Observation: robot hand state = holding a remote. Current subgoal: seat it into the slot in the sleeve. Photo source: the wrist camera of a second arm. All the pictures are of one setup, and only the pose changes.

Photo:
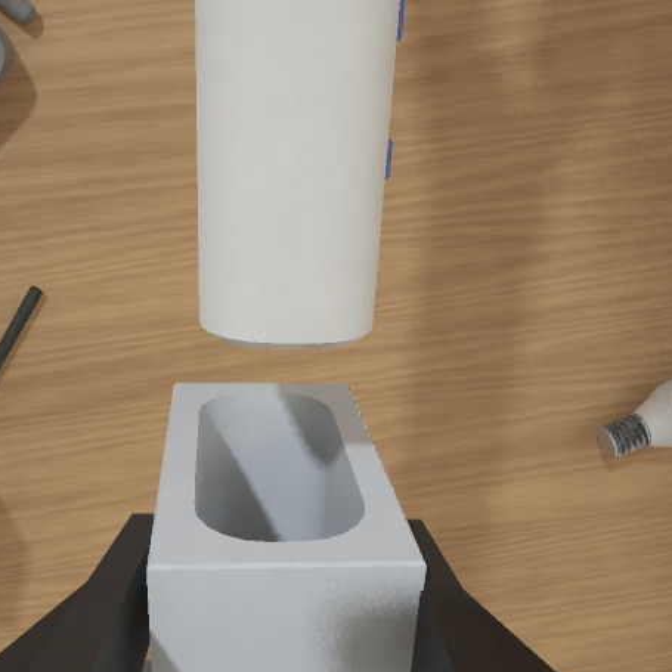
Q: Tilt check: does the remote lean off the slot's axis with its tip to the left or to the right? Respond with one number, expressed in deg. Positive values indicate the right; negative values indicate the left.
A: 0
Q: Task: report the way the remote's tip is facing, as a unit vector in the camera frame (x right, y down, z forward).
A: [-0.03, 0.91, 0.42]

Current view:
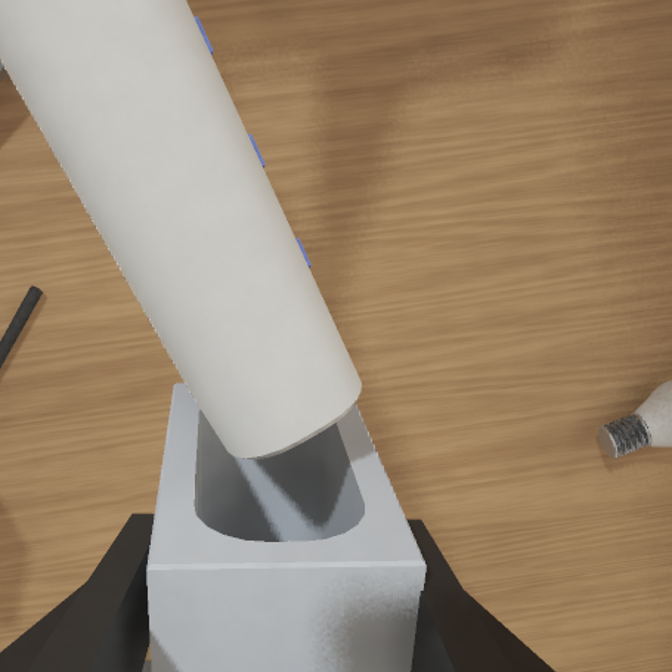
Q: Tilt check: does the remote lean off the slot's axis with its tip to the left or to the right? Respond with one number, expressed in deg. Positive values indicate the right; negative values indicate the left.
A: +27
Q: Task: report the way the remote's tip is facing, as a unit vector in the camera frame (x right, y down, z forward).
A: [0.43, 0.81, 0.41]

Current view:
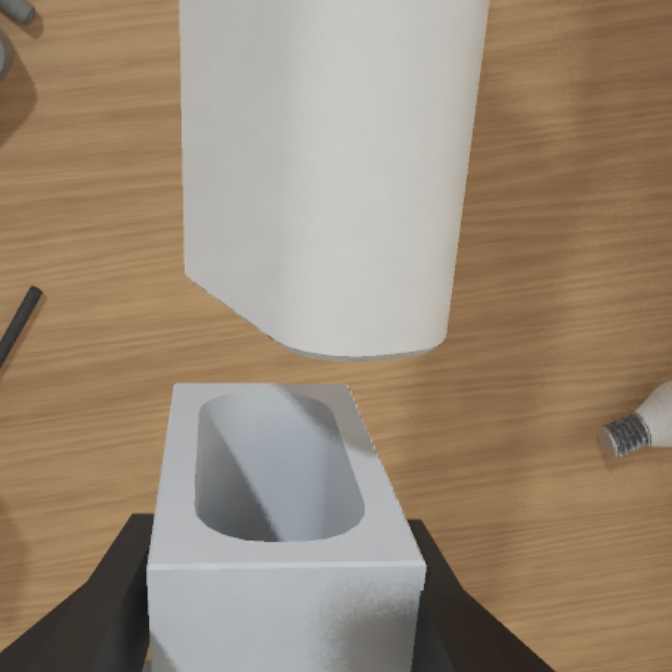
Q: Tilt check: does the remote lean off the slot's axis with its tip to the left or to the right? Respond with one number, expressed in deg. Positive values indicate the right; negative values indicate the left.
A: 0
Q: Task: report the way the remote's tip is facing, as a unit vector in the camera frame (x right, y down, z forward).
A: [-0.03, 0.91, 0.42]

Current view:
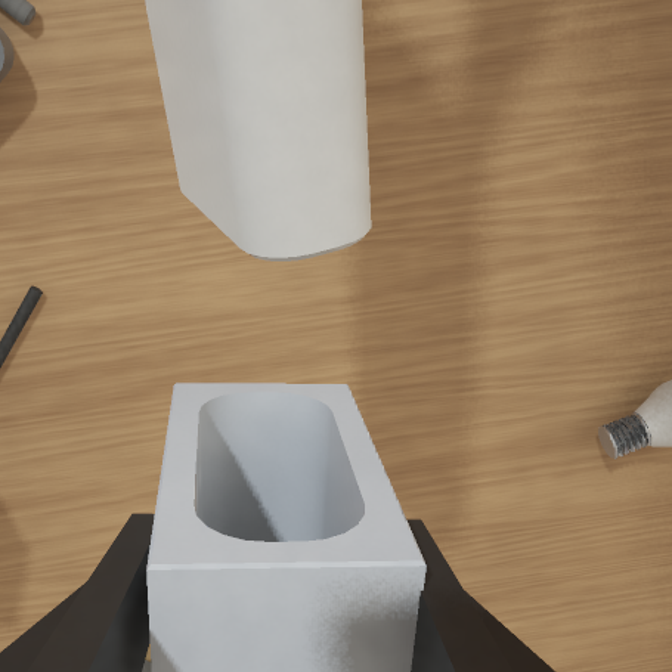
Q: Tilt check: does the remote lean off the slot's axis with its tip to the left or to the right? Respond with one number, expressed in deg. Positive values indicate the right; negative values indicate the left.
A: +8
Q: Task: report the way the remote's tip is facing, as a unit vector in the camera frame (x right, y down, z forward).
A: [0.11, 0.80, 0.59]
